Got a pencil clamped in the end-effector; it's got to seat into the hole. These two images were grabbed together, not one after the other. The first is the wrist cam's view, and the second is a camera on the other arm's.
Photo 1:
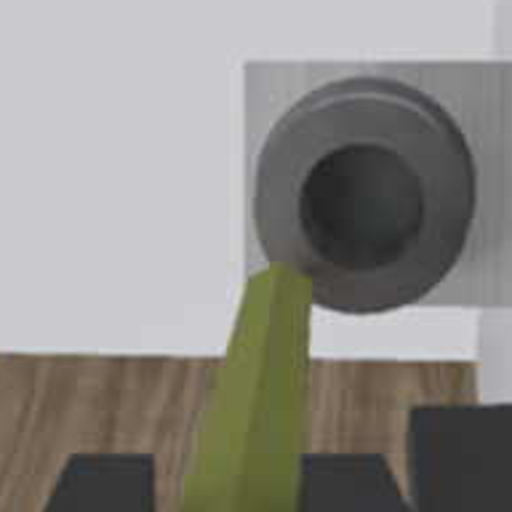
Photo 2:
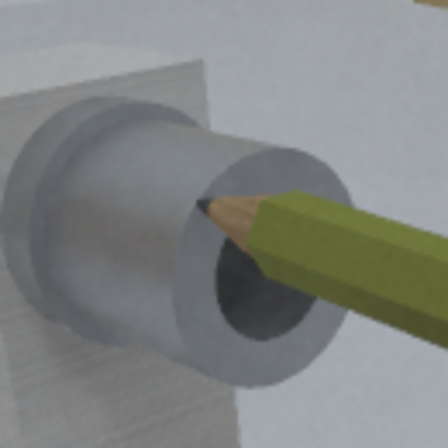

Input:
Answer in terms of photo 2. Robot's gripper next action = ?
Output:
Swing the pencil's tail end 2 degrees toward the top of the picture, pivoting on its leading end. Shift the pencil 4.7 mm toward the bottom of the picture and 12.5 mm further from the camera. Then slide it straight in.
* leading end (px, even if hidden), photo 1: [282, 278]
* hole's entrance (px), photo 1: [361, 208]
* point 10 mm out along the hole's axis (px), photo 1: [360, 216]
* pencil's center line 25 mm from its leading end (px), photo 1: [276, 314]
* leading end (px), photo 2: [199, 203]
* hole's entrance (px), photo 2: [272, 271]
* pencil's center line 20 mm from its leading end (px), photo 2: [323, 248]
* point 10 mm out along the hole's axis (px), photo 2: [331, 291]
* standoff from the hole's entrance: 0.2 mm
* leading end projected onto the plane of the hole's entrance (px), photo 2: [198, 203]
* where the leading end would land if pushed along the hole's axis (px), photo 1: [282, 278]
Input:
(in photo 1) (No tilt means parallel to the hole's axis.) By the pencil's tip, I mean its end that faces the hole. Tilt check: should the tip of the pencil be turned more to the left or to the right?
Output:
right
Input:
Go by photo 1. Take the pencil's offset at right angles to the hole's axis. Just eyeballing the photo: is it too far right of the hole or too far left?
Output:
It's too far left.
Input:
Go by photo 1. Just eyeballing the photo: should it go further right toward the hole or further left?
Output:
It should go further right.
